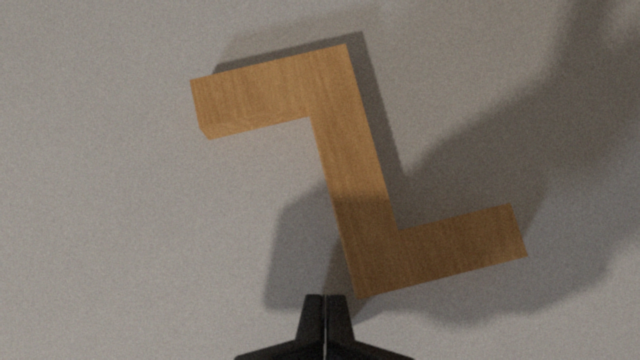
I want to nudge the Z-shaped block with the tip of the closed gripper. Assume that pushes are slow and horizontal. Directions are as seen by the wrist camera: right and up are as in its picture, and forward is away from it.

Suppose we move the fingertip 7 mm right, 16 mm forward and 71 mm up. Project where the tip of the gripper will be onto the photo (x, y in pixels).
[342, 112]

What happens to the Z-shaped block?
It slides along with almost no turn.
